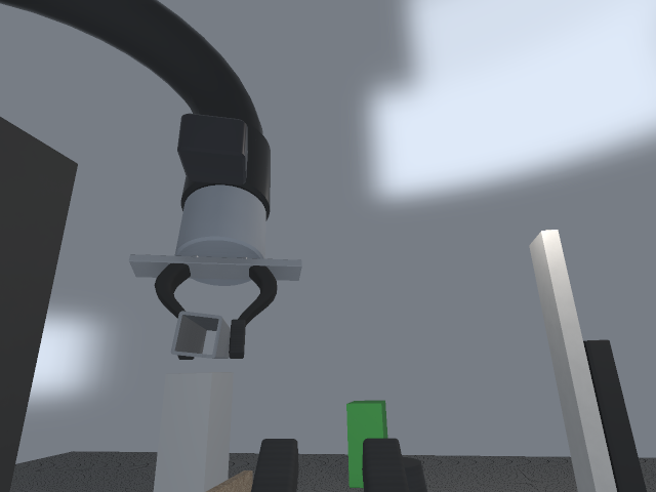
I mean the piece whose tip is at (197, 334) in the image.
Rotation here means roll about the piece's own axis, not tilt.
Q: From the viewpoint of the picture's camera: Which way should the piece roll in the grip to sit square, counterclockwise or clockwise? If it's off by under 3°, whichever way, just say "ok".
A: Counterclockwise
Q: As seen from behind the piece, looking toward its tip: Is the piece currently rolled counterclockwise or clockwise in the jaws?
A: Counterclockwise
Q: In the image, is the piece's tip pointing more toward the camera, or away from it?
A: Toward
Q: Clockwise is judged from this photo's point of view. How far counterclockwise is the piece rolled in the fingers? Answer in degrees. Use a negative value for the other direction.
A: -7
